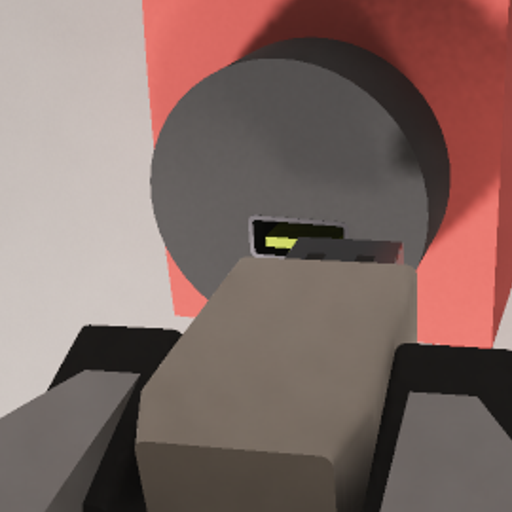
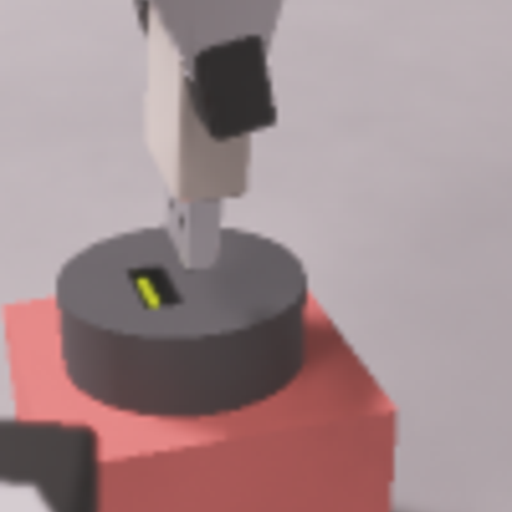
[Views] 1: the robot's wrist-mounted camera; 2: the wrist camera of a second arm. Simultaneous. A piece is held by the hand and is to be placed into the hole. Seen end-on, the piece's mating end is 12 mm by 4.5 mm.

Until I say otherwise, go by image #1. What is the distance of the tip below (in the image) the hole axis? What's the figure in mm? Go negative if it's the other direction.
-2.8

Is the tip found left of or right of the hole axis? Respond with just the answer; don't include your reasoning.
right

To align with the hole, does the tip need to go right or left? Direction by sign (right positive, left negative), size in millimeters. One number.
-10.4

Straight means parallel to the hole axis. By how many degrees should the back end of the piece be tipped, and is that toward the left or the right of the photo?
6°, toward the left.

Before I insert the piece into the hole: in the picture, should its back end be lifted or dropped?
Dropped
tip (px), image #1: x=350, y=257
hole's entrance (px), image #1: x=298, y=240
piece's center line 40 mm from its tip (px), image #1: x=249, y=464
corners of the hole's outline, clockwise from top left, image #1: x=252, y=219, x=344, y=226, x=345, y=261, x=255, y=253
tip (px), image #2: x=191, y=247
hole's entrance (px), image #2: x=154, y=286
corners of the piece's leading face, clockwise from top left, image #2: x=165, y=227, x=196, y=224, x=219, y=268, x=186, y=271
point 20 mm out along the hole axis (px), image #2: x=147, y=161
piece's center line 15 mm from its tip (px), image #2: x=195, y=149
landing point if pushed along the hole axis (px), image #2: x=194, y=314
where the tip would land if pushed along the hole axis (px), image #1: x=376, y=221

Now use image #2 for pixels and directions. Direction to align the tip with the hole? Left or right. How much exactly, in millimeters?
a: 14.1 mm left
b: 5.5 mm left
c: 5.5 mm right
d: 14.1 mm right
b

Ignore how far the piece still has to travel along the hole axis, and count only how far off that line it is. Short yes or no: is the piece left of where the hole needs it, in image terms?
No
